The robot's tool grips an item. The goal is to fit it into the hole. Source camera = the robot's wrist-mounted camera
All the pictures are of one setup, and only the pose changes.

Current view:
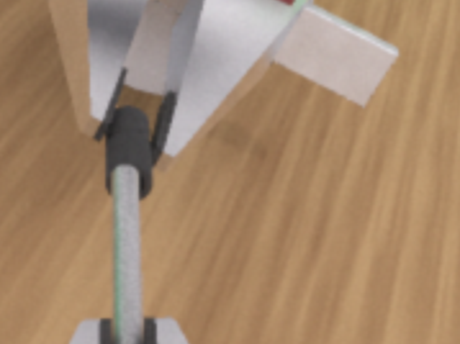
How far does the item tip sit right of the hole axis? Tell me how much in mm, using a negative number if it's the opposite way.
-0.7

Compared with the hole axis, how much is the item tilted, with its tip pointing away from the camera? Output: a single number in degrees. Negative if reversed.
-6.4
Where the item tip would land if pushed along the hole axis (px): (124, 165)
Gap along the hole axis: 3.2 mm

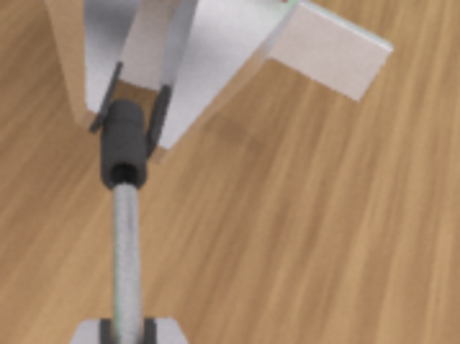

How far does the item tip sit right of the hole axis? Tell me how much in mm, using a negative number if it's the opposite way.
0.0

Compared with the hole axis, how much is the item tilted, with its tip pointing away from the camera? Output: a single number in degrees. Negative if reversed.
0.0
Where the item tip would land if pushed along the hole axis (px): (124, 175)
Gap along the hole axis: 6.2 mm
